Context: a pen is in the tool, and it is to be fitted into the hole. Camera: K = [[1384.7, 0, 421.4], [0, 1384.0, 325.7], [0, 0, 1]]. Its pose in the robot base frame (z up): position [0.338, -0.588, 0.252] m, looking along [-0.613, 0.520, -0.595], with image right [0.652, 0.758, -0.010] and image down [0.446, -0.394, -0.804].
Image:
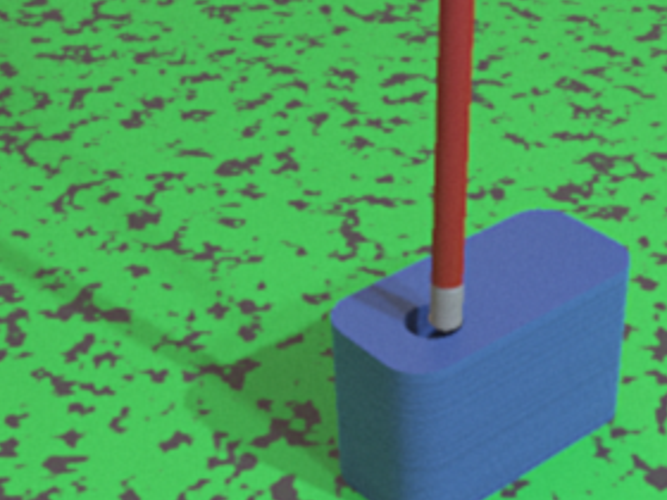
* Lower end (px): [445, 324]
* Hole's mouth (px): [433, 321]
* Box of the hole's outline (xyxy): [403, 303, 463, 339]
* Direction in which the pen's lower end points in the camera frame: [-0.02, 0.85, 0.53]
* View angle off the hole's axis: 54°
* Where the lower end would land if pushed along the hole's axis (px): [445, 329]
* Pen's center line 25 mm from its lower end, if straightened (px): [445, 237]
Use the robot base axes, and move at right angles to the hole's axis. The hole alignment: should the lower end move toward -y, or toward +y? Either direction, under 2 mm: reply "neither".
neither
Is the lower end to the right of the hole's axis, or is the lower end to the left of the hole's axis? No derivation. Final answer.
Right
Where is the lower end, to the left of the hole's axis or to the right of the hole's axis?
Right
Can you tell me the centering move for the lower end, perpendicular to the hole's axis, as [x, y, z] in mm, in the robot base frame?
[-4.6, 0.1, 0.0]
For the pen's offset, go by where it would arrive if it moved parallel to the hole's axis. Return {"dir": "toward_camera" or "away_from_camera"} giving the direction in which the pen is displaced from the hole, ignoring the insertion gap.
{"dir": "toward_camera"}
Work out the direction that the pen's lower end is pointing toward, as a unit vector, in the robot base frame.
[0.04, -0.08, -1.00]
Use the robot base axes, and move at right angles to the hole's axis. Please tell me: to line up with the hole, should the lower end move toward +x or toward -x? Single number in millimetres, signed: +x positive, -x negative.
-4.6
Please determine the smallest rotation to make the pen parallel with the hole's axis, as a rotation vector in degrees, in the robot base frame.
[4, 2, 0]
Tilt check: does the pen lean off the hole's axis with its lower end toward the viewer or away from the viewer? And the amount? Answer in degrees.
5° toward
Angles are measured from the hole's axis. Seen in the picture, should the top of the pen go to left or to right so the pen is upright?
left
